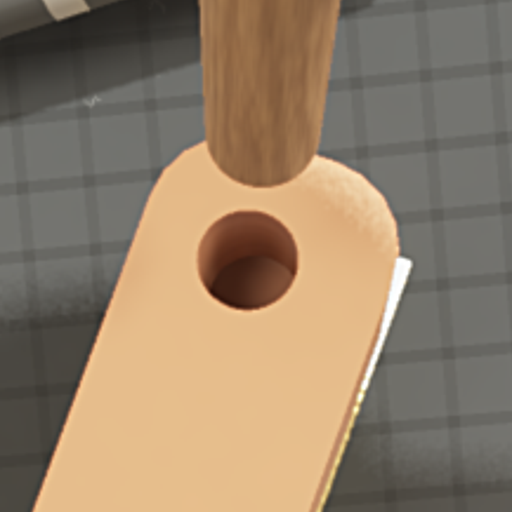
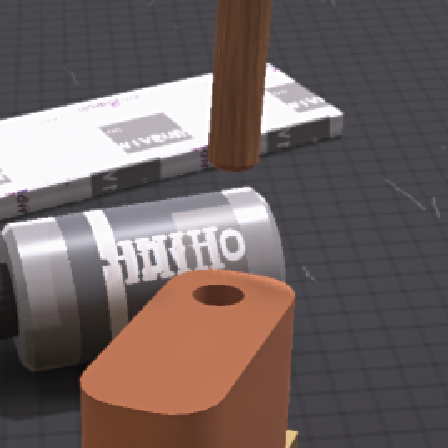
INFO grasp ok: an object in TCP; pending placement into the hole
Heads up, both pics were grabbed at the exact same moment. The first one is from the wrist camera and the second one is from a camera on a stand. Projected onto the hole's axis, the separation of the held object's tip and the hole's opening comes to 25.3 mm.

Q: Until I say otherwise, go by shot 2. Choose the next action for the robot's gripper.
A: Tilt the object's rear end 2° left and 3° to the near side, pivoting on its tip. Move the object 1.9 mm left and 6.0 mm to the near side. Then guide it straight in.
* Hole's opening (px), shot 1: [247, 260]
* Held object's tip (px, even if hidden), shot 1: [262, 137]
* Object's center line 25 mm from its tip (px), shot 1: [267, 33]
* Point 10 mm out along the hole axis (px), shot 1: [244, 239]
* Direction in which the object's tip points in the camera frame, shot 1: [0.01, 0.10, 1.00]
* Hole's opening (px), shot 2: [218, 295]
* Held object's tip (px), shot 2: [232, 165]
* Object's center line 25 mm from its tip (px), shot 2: [242, 37]
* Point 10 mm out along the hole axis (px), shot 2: [219, 249]
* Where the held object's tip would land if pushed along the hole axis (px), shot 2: [228, 283]
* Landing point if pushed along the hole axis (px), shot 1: [268, 203]
